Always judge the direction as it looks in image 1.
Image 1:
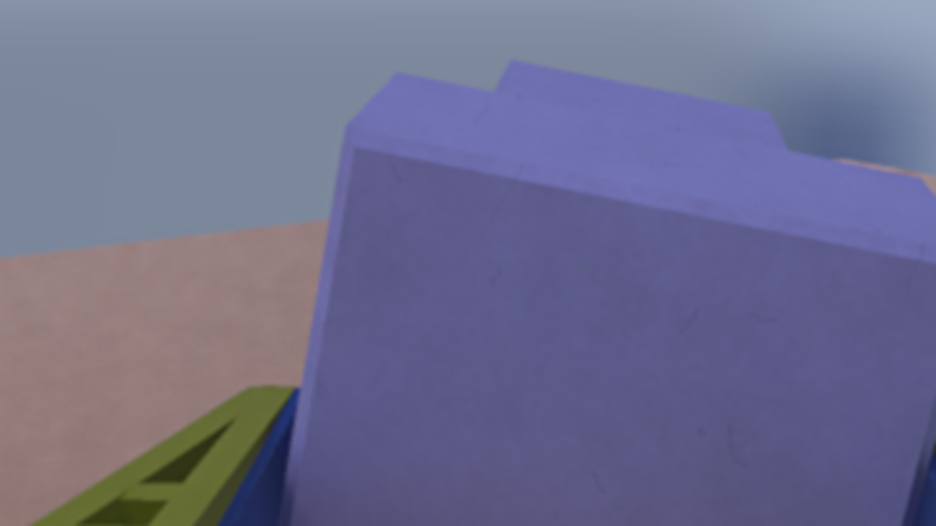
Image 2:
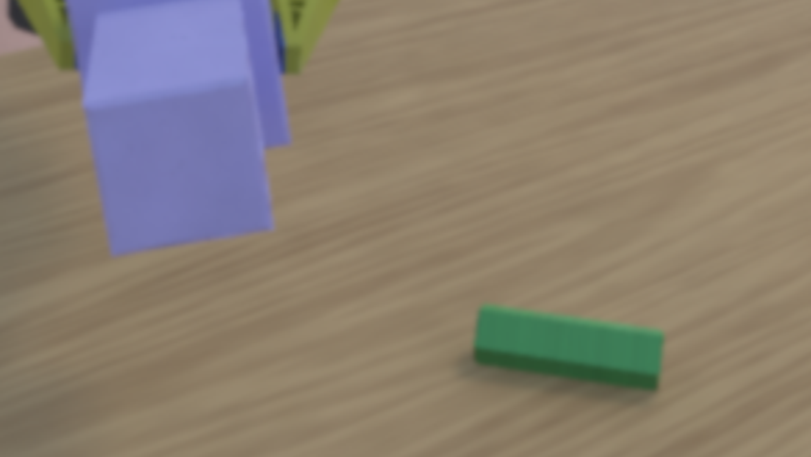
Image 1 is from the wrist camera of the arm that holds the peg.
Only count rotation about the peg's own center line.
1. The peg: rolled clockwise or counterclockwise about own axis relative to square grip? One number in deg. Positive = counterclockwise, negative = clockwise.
-10.8
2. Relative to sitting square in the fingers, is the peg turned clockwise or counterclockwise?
Clockwise
